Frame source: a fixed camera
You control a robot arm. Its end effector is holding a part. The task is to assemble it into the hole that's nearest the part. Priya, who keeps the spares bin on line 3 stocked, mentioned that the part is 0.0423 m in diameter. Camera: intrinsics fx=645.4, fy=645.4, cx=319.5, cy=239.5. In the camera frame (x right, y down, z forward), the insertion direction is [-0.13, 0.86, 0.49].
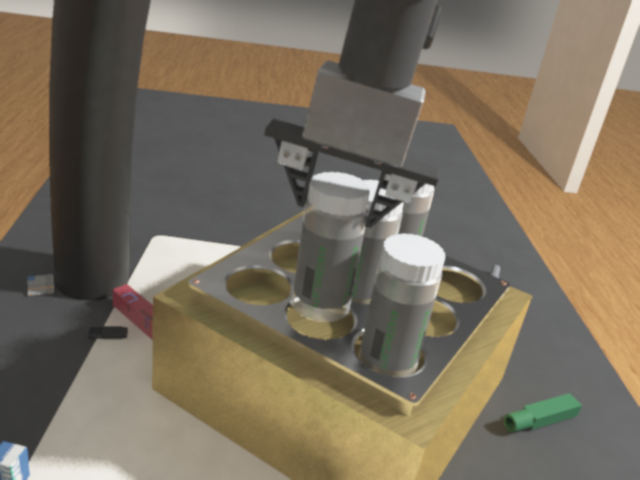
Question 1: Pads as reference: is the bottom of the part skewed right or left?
right
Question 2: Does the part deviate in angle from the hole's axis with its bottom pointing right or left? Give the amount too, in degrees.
0°
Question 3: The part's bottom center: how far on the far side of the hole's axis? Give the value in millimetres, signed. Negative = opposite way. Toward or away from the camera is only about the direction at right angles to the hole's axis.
-8.1
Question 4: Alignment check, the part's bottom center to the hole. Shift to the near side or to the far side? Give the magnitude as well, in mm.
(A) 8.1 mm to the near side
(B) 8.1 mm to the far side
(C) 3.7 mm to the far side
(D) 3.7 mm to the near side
B
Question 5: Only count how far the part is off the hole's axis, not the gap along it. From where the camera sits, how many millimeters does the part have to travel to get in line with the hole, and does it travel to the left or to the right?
1.7 mm, to the right
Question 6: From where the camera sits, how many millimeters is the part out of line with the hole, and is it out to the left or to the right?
1.7 mm, to the left
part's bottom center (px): [320, 306]
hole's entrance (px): [321, 315]
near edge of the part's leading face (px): [317, 321]
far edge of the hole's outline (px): [324, 296]
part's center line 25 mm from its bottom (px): [325, 277]
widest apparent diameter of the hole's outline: 68 px
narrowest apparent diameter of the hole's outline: 40 px
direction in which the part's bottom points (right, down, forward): [-0.13, 0.86, 0.49]
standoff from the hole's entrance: 14.3 mm
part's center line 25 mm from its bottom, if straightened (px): [325, 277]
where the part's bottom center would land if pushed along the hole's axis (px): [317, 321]
